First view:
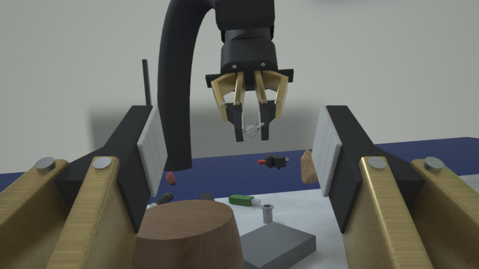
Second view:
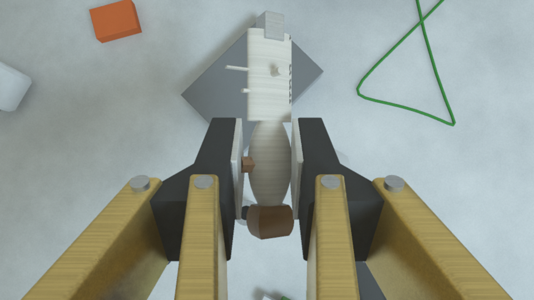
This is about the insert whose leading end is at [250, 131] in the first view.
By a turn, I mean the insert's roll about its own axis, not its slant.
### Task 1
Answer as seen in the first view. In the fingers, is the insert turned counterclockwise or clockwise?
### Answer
counterclockwise
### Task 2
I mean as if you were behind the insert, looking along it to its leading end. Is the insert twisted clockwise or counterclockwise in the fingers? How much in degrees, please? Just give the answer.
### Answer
clockwise, 28 deg
